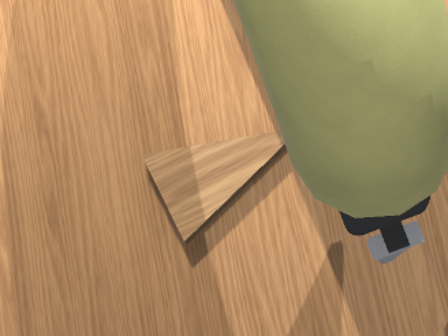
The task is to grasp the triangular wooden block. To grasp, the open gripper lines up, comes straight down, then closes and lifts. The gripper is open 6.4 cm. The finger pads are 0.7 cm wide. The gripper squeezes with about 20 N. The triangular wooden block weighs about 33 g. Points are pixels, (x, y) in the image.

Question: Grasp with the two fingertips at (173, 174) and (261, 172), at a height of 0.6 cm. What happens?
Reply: A finger hits the triangular wooden block on the way in.
